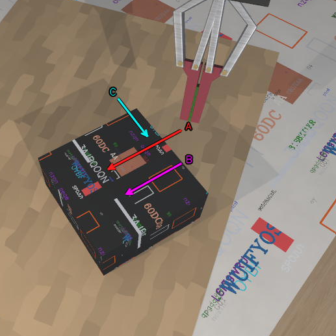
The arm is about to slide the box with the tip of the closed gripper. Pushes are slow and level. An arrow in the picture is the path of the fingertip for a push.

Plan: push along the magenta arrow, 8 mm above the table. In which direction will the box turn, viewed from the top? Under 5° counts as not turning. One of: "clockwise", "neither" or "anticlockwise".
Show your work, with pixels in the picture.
The push goes from (180, 163) to (126, 193).
In the picture, it goes mostly left.
The center of mass is at (120, 188). Projected to the push's height, it's at (120, 197).
The push's line passes through the center of mass.
Pushing left, through the center of mass, slides it with almost no turn.
Answer: neither
